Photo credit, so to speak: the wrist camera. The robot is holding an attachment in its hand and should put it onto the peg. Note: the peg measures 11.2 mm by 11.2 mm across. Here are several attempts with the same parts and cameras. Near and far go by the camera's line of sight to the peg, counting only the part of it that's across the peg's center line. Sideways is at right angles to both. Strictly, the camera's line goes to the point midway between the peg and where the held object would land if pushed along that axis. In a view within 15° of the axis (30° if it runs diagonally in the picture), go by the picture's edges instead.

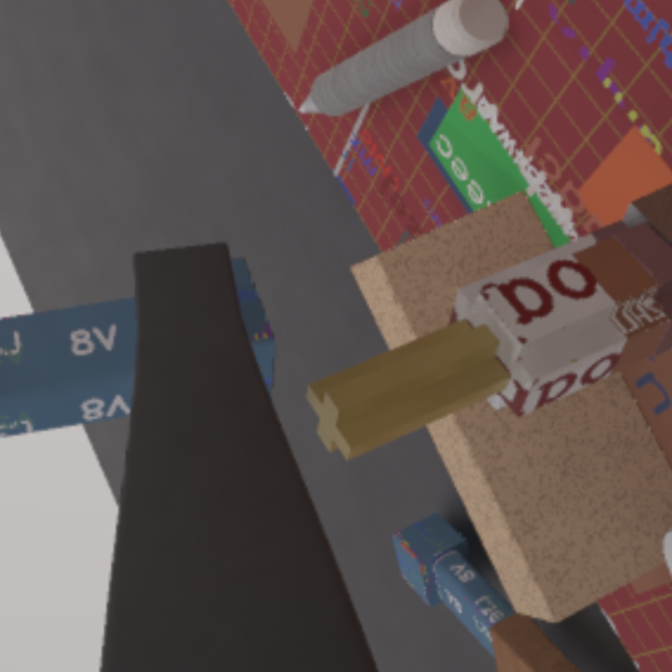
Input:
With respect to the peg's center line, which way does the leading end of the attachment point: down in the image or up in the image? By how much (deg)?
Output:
down, 12 deg
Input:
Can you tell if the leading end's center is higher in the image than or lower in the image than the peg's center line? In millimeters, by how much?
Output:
higher, 15.0 mm
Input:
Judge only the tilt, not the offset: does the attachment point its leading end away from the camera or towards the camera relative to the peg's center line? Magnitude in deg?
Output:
towards, 7 deg
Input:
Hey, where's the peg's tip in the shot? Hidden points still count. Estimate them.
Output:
(327, 422)
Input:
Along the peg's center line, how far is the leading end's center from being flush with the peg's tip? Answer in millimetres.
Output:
4.6 mm

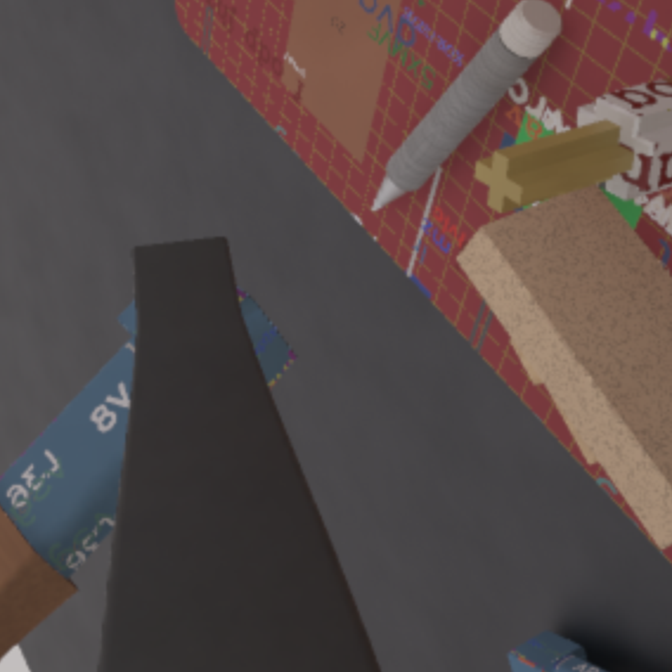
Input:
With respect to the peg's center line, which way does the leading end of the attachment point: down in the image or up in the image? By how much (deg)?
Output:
up, 29 deg
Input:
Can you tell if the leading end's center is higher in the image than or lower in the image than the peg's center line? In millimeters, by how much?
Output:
lower, 6.2 mm
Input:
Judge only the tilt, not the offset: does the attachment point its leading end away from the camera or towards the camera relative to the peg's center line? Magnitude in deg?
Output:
towards, 19 deg
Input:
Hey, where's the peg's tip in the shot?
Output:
(497, 182)
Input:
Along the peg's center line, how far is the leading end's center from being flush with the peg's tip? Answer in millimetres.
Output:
63.3 mm

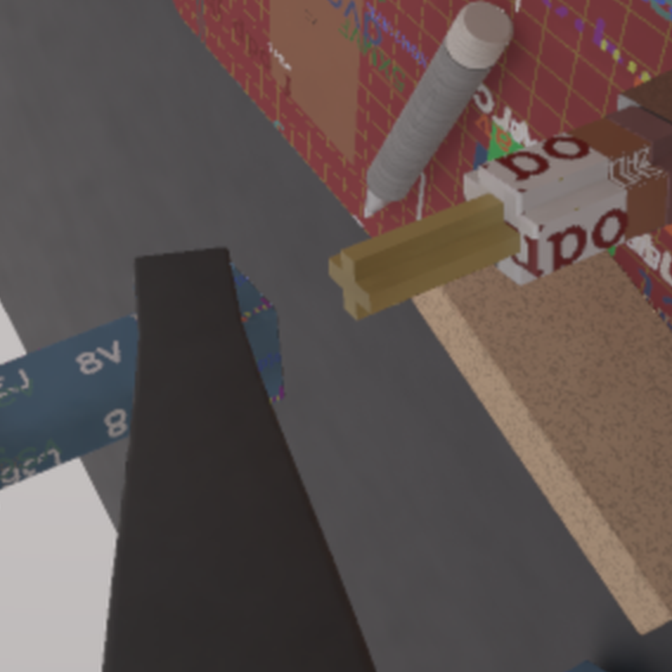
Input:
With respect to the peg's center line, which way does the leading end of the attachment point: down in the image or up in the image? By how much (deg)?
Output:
0 deg
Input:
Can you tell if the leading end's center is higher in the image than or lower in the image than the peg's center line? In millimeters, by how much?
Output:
0.0 mm
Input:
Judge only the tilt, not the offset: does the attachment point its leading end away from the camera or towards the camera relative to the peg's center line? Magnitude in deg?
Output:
0 deg
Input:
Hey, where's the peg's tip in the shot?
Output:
(348, 285)
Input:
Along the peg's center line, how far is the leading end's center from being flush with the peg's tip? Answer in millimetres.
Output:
17.1 mm

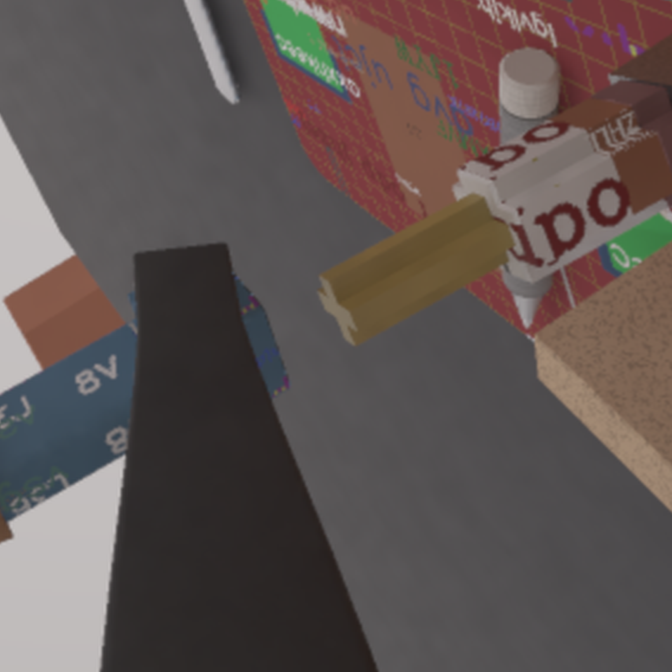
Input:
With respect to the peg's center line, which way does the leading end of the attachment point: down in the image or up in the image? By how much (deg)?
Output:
up, 1 deg
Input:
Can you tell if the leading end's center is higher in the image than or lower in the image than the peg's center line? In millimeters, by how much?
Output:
higher, 5.1 mm
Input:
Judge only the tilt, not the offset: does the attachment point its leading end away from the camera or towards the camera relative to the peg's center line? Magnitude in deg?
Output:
towards, 1 deg
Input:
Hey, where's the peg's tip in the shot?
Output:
(336, 310)
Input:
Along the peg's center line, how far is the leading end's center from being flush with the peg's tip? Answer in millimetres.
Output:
11.9 mm
